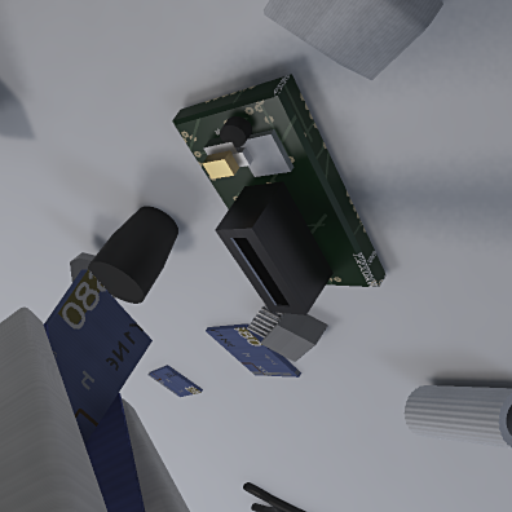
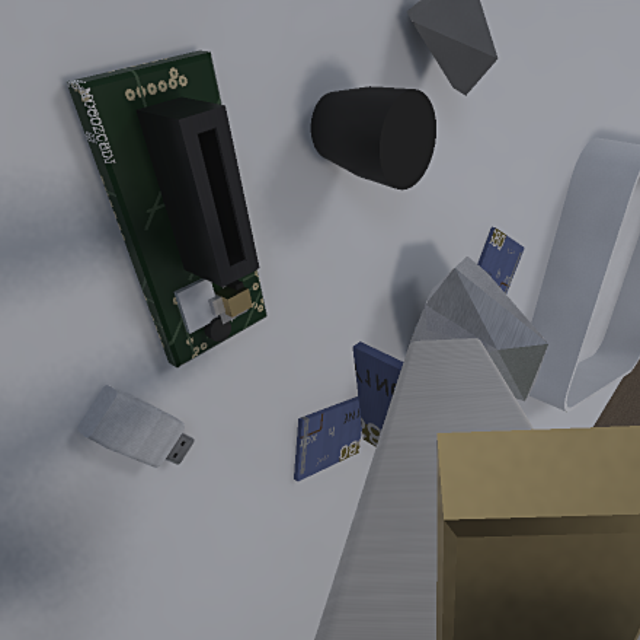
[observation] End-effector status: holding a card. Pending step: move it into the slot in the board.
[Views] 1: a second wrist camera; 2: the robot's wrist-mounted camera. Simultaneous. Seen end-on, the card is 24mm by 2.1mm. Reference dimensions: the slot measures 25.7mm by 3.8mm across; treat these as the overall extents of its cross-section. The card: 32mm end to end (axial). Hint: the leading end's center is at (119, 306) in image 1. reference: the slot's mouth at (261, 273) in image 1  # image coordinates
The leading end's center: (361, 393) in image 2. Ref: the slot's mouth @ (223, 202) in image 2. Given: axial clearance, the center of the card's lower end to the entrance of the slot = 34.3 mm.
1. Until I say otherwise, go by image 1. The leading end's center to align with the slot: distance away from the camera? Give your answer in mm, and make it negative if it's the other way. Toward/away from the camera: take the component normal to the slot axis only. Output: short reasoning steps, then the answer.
Image 1: leading end at (119, 306), slot at (261, 273)
Image 2: leading end at (361, 393), slot at (223, 202)
Let g be the gap along the axis, d the offset away from image 1's camera, and s the offset to the right in image 1
s ≈ -22.6 mm
In image 1 it looks 18.2 mm out along the axis: 0.87 g + 0.5 d + 0.04 s = 18.2
In image 2 it looks 26.6 mm across the axis (down is positive): -0.96 d - 0.27 s = 26.6
Solving: g = 34.2 mm, d = -21.4 mm
Final answer: 21.4
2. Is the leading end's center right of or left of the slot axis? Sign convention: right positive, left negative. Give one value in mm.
-22.6
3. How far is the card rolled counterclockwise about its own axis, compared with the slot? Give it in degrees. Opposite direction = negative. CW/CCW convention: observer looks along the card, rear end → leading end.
1
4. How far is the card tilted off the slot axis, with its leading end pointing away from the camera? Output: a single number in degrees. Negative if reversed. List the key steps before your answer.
Leading end at (119, 306)
20 mm back along its center line: (67, 383)
If it were straight, that would be at (66, 382)
The difference has a component of 0.4 px towards the camera
At about 1.0 px/mm, that's 0.4 / 1.0 = 0.4 mm
Its rear end leans asin(0.4 / 20) = 1° that way, so its leading end points away from the camera
Final answer: 1
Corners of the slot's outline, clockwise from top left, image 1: (232, 238), (245, 238), (289, 306), (276, 305)
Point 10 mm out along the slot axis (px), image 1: (240, 305)
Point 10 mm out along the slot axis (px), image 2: (256, 213)
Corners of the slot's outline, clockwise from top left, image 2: (198, 134), (215, 129), (245, 260), (231, 266)
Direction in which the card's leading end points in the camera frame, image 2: [-0.74, -0.43, 0.53]
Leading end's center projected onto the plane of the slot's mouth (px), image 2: (252, 338)
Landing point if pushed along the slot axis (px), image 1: (205, 181)
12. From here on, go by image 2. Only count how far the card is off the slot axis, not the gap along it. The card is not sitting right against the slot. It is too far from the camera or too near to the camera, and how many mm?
Too far from the camera, by 19.8 mm.
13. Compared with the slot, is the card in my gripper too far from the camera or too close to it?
It's too far from the camera.
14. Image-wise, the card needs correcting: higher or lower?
Higher
